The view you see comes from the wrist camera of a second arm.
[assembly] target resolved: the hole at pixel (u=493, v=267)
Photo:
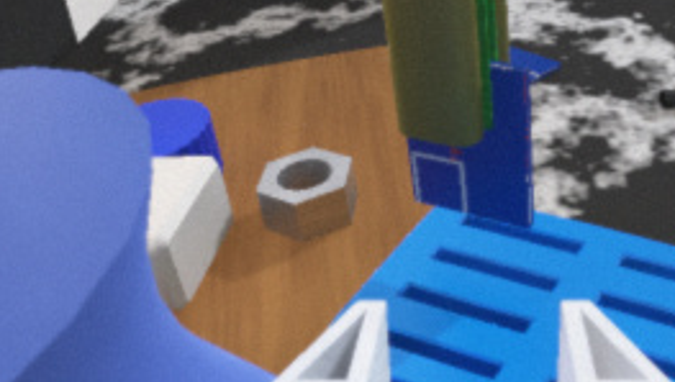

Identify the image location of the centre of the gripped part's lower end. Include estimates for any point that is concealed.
(473, 212)
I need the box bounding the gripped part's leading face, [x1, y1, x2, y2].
[414, 196, 534, 230]
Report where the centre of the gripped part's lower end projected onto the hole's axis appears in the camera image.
(491, 229)
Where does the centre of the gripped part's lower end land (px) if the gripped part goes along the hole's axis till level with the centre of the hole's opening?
(476, 250)
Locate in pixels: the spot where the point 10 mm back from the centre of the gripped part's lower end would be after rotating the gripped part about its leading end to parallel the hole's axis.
(469, 167)
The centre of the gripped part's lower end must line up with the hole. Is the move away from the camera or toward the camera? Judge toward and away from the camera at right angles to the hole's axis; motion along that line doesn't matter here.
Toward
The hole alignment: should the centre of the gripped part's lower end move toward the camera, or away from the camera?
Toward
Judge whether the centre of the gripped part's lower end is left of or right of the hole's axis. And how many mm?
3 mm left
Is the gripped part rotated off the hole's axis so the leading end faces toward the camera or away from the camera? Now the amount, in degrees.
0.0 degrees
